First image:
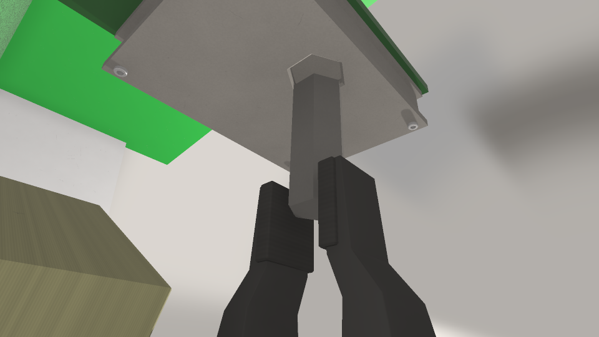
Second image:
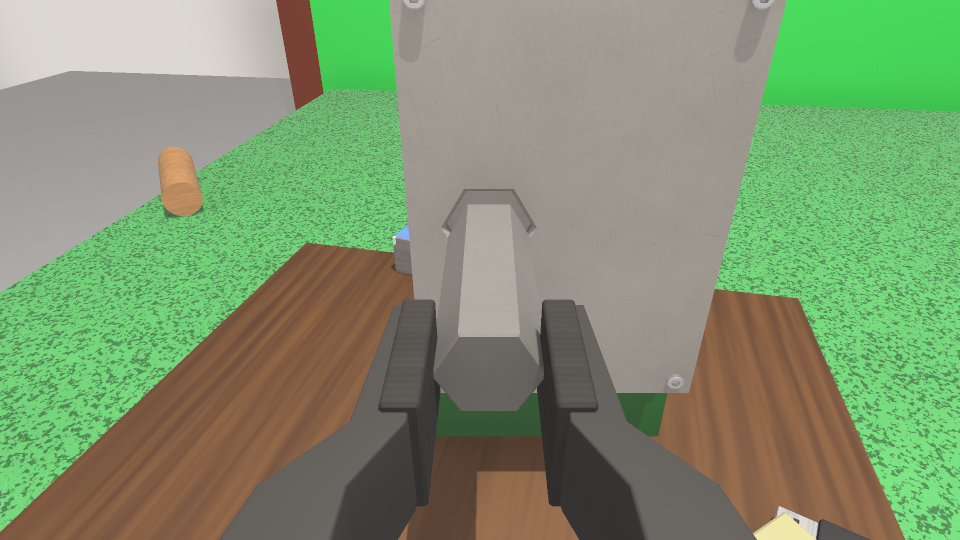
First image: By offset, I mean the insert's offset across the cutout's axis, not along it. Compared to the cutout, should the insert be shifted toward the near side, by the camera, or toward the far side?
Toward the near side, 0.8 mm.
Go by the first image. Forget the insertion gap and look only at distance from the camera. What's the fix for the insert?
Move it toward the camera.
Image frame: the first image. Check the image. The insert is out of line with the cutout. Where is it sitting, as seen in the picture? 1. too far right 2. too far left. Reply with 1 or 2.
1
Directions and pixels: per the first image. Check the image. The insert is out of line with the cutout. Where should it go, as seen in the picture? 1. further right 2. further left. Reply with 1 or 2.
2
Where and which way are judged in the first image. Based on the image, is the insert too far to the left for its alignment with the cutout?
No
